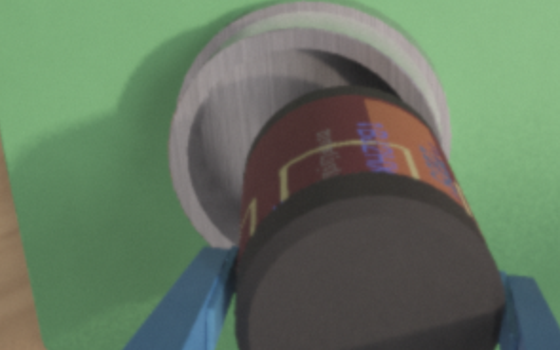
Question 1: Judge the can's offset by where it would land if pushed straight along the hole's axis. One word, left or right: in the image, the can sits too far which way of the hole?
right
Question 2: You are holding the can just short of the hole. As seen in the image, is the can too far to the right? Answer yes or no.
Yes
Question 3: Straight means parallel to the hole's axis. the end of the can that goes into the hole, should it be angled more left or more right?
right
